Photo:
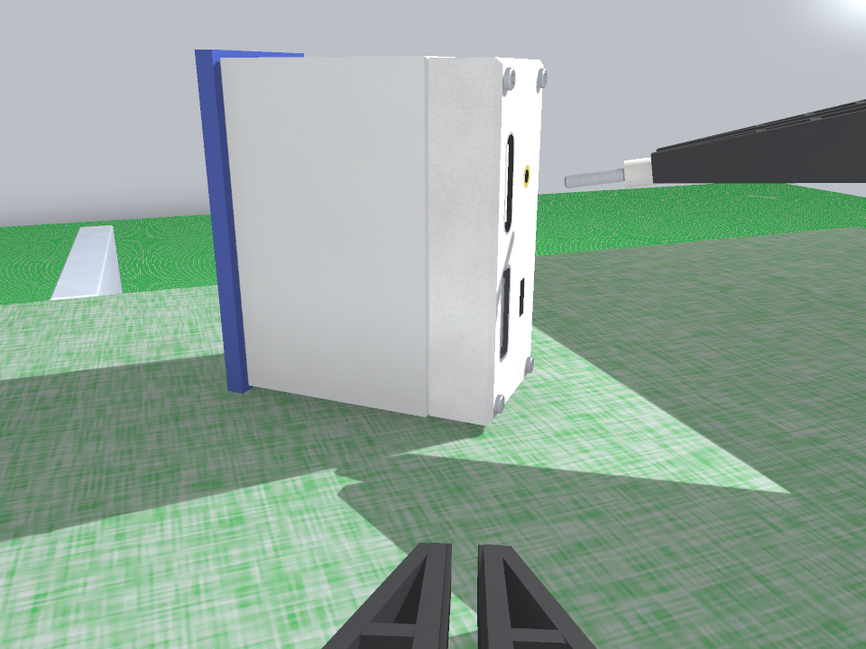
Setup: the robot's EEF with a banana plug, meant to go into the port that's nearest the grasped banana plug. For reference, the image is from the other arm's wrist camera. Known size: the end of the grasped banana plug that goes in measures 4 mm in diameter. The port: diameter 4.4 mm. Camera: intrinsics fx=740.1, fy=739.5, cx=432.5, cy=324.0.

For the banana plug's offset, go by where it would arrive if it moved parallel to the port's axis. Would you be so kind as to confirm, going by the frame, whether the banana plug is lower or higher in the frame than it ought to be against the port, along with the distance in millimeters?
Lower, 1.1 mm
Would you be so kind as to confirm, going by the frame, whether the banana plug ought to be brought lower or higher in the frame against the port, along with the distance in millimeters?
Higher, 1.1 mm
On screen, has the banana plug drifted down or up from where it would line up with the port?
Down
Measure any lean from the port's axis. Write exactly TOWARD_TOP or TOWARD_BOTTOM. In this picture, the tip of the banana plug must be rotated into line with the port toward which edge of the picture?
TOWARD_TOP
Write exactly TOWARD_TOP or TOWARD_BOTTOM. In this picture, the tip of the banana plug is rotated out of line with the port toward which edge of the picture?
TOWARD_BOTTOM
